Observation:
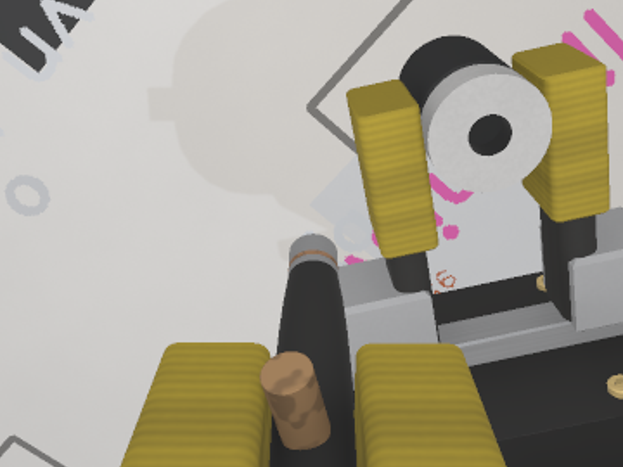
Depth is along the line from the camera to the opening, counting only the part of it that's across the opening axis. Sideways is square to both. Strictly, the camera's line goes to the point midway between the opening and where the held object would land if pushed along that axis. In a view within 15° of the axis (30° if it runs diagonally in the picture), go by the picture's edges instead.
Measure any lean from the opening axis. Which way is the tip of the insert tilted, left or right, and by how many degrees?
Right, 8.3 degrees

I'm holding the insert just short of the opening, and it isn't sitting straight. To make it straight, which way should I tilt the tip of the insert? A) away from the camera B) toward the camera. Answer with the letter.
A

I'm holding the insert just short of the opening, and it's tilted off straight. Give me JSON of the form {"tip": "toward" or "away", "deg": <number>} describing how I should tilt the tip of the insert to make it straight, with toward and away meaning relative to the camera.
{"tip": "away", "deg": 7.4}

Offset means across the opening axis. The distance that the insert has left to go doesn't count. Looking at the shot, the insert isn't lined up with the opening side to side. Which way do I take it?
Right

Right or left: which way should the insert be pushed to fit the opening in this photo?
It should be pushed to the right.
